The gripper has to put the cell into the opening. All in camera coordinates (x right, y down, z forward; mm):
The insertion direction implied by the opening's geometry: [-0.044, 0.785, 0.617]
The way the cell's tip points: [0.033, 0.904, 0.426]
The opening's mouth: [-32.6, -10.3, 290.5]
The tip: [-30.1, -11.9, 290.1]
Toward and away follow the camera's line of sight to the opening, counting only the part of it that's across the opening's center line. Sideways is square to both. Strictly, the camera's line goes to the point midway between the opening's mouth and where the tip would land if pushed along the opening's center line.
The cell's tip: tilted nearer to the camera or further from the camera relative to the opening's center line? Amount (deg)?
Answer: Nearer, 13 degrees
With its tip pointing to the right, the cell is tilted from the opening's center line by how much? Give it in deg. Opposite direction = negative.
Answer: +3
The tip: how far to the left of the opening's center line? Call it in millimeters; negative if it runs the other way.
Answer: -2.4
